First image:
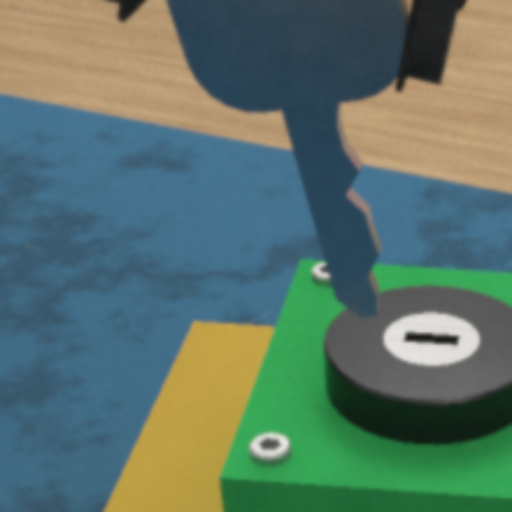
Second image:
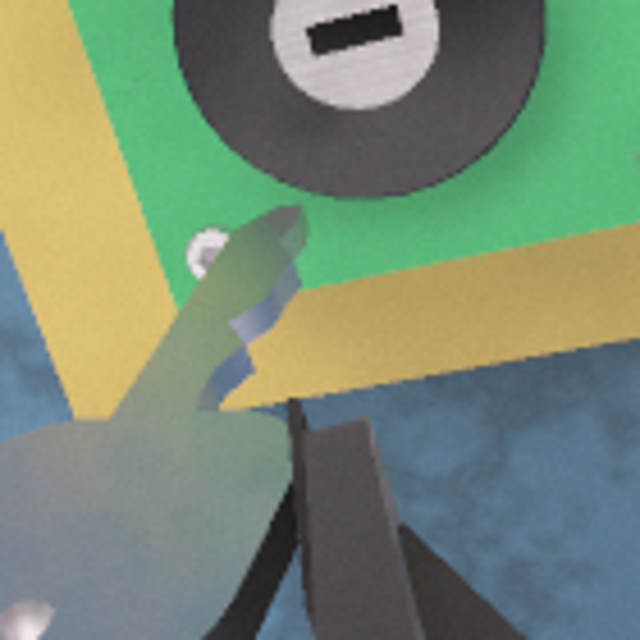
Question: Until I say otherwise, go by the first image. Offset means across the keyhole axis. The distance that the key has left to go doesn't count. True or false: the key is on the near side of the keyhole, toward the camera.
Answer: True
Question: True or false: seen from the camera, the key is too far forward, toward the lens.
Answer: True
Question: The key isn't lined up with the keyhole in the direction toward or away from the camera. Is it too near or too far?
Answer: Too near
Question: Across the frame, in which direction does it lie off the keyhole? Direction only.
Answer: left
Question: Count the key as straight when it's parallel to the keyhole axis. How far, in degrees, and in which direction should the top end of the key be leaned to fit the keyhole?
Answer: 12° to the right
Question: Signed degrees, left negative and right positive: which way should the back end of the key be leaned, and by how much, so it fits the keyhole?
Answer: +12°
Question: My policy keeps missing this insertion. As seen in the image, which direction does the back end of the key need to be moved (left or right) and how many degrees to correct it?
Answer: Right, 12 degrees
